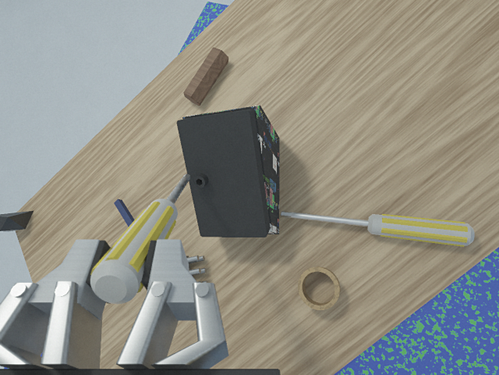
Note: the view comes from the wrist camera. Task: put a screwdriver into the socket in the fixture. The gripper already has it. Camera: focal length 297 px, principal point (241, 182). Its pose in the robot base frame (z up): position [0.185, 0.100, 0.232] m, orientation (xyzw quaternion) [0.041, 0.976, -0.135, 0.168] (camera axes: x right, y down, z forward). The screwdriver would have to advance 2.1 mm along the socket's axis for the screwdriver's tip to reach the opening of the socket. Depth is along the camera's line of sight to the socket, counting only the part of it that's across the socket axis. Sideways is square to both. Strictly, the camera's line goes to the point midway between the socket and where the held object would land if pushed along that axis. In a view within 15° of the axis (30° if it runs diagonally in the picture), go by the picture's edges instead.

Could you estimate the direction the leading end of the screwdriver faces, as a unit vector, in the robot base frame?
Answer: [0.27, -0.53, -0.80]

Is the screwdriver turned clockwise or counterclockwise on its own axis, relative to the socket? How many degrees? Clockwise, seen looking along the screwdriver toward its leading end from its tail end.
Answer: Can't tell exactly from this view: somewhere between 28° clockwise and 11° counterclockwise. A closer look or another angle would help.

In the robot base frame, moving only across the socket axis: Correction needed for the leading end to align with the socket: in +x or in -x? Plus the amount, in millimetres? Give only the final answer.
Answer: 8.3 mm -x

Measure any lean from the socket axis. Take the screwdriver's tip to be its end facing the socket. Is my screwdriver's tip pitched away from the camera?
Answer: Yes.

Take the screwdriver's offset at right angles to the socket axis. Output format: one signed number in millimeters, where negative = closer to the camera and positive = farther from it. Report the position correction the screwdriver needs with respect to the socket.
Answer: -5.3

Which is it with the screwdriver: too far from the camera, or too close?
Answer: Too far from the camera, 5.3 mm.

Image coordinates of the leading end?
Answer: (187, 176)

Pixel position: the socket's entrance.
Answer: (199, 182)

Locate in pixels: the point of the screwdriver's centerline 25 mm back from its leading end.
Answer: (181, 185)

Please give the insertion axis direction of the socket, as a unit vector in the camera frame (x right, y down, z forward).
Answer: [0.31, -0.31, 0.90]

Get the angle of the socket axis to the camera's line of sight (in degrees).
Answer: 32

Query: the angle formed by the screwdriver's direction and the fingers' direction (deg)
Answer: 34

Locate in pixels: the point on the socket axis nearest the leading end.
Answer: (198, 182)

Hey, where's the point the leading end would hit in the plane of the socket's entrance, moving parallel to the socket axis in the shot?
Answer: (188, 176)
